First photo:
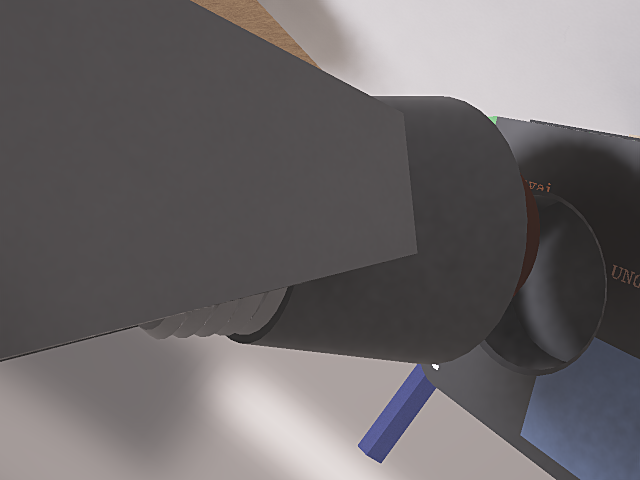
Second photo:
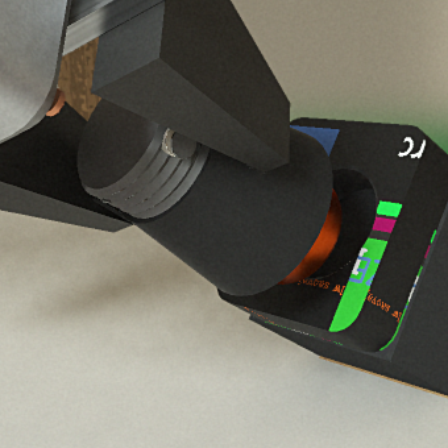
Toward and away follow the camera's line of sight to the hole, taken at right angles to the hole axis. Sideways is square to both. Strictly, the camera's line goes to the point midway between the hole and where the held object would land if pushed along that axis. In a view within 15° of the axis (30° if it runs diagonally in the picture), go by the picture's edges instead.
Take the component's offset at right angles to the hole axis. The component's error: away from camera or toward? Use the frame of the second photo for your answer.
Toward the camera.

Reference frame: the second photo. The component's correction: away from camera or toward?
Away from the camera.

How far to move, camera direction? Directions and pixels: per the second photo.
6.3 mm away from the camera.

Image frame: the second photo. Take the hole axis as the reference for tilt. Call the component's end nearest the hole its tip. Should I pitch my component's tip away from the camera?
Yes.

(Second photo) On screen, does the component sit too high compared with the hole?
No

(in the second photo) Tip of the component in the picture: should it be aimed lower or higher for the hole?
lower
